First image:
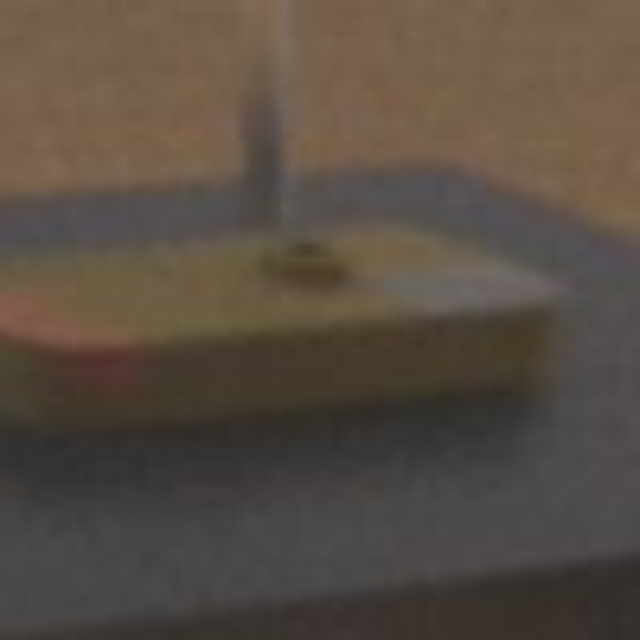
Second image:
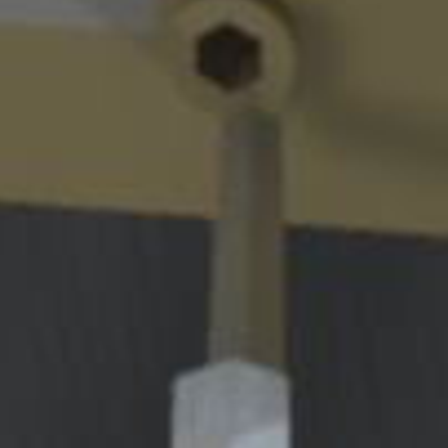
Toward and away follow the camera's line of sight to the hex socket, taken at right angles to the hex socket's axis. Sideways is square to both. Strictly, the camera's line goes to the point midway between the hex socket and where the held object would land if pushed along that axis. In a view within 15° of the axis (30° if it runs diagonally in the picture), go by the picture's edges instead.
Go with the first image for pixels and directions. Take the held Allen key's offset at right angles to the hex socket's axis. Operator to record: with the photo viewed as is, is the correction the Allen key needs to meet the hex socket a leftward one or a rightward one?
Rightward

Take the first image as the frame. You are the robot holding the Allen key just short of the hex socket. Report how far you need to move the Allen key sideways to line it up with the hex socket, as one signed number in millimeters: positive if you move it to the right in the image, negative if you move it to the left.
+5.6 mm

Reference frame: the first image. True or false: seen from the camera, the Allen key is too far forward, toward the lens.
False

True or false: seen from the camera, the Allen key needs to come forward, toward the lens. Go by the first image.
True

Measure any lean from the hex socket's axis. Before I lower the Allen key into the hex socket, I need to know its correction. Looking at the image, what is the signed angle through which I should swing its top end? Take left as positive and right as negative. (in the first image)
-8°

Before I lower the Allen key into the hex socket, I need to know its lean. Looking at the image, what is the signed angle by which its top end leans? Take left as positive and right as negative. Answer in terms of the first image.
8°

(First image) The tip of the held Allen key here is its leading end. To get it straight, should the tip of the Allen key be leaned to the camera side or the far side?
Lean it 6° to the camera side.

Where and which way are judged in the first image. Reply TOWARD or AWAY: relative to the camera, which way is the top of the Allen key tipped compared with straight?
TOWARD
